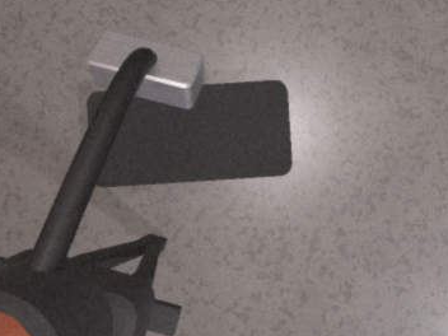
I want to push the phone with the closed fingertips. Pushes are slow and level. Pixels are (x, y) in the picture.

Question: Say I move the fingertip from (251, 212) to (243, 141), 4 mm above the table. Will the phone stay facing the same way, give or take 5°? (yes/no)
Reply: no
